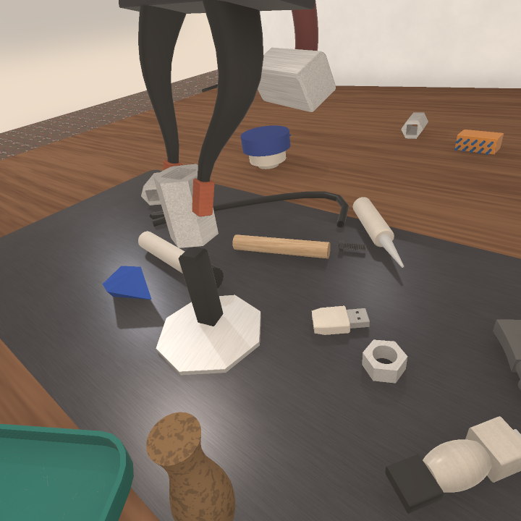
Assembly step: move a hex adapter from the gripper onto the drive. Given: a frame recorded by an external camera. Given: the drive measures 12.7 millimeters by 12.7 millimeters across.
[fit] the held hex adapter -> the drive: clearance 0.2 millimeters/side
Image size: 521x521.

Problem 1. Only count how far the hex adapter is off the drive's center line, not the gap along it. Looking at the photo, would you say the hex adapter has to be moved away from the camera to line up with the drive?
Yes
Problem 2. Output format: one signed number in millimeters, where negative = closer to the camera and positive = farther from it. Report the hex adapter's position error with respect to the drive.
-3.7
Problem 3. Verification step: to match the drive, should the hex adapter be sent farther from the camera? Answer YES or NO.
YES
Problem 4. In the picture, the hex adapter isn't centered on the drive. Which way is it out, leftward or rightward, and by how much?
Rightward, 3.4 mm
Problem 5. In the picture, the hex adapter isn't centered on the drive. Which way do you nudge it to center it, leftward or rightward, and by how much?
Leftward, 3.4 mm
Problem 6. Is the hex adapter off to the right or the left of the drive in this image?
The right
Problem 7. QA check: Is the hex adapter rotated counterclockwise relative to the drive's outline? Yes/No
No
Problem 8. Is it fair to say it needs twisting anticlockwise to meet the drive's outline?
Yes
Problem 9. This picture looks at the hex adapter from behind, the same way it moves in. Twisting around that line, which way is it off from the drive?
Clockwise.
